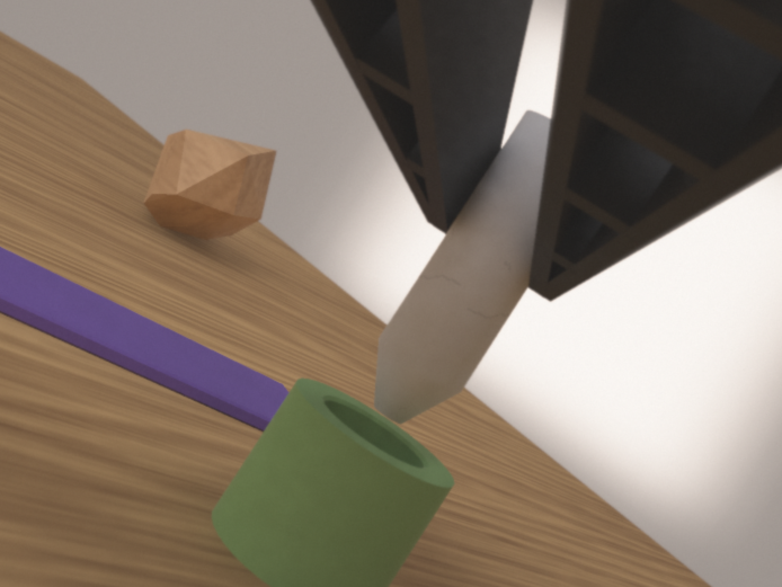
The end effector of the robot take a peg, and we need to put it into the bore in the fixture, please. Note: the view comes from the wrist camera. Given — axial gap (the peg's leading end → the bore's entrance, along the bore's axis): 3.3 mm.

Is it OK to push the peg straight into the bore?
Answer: Yes. It's lined up and straight, so guide it straight in.
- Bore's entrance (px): [375, 431]
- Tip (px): [387, 414]
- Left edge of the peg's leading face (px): [373, 405]
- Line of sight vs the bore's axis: 79 degrees
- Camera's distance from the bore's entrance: 18.4 cm
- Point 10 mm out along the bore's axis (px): [407, 381]
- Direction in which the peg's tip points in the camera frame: [-0.54, 0.84, -0.04]
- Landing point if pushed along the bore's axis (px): [377, 430]
